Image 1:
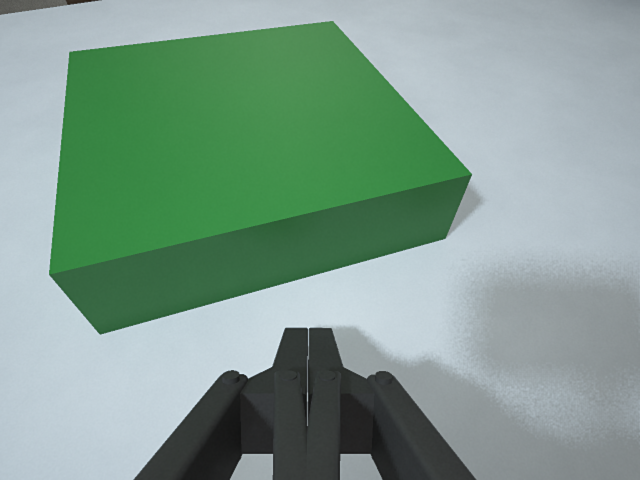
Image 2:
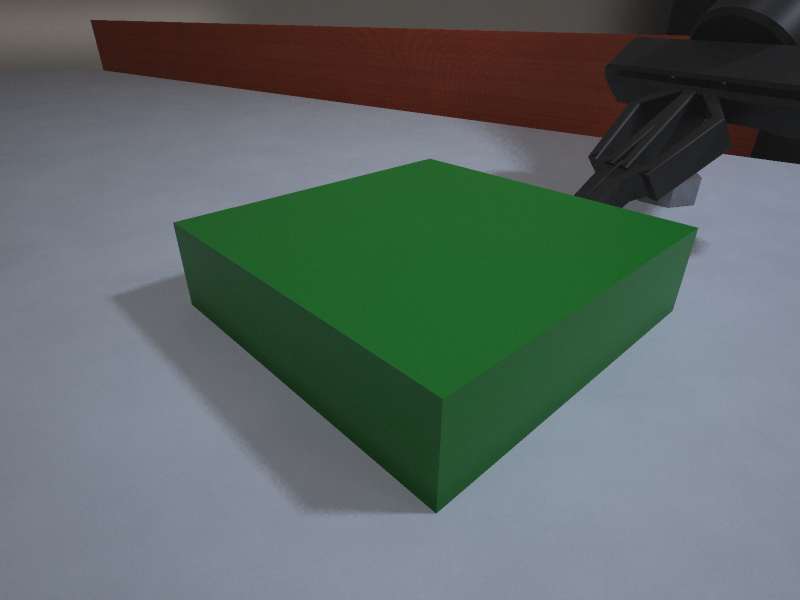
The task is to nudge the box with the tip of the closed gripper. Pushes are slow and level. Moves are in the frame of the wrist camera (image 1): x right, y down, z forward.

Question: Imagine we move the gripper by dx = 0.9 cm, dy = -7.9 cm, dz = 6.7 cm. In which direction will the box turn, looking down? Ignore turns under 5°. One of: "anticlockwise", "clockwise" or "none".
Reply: anticlockwise

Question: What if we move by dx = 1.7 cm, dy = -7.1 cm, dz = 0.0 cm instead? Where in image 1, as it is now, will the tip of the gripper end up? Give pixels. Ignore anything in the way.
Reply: (354, 156)
